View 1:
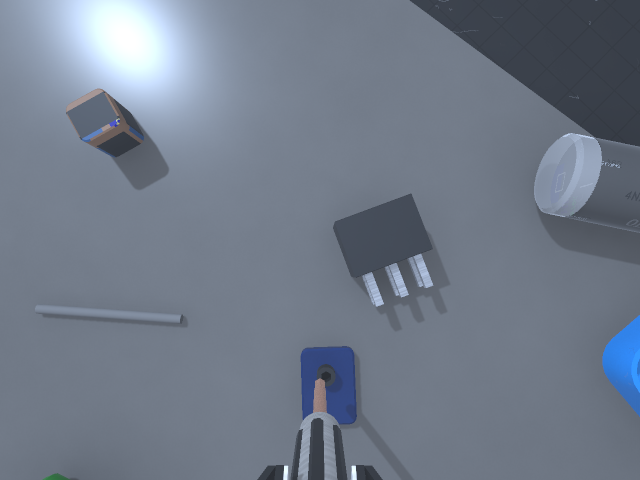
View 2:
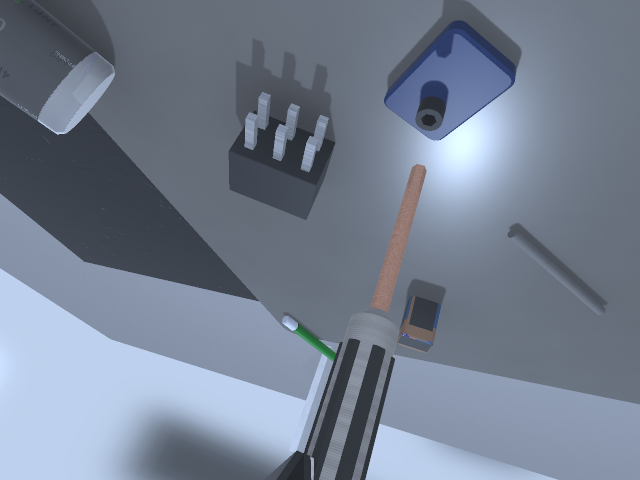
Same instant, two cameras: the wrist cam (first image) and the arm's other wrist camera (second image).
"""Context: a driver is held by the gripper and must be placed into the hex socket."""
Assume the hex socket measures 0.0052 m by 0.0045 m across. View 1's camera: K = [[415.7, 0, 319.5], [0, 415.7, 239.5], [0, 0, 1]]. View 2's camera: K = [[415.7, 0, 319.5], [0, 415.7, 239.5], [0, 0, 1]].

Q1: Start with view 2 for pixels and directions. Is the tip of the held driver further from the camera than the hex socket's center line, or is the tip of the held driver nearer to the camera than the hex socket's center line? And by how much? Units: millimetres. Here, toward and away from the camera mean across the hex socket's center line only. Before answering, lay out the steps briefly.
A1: View 2: tip at (419, 168), hex socket at (428, 120)
View 1: tip at (319, 383), hex socket at (326, 376)
Let g be the gap along the axis, d the offset away from view 2's camera, and s the offset to the right in view 2
s ≈ 1.5 mm
In view 2 it looks 14.3 mm out along the axis: 0.65 g + 0.76 d - 0.01 s = 14.3
In view 1 it looks 2.5 mm out along the axis: 0.24 g - 0.86 d + 0.45 s = 2.5
Solving: g = 18.5 mm, d = 3.0 mm
=> 3.0 mm further

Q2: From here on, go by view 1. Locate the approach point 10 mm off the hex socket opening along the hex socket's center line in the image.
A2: (326, 382)

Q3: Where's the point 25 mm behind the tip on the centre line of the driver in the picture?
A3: (319, 402)

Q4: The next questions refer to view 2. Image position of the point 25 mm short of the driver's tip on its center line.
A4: (401, 232)

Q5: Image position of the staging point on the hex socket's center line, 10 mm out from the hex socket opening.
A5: (422, 141)

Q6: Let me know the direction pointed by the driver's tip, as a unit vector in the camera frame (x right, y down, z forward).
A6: [0.33, -0.80, 0.50]

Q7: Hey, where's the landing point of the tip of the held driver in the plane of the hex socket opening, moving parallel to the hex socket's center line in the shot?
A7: (431, 128)

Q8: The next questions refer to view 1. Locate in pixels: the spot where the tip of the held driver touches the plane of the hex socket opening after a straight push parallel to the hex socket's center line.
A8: (319, 372)

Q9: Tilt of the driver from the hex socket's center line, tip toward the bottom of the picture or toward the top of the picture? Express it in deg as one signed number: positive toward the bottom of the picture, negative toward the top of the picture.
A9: 0
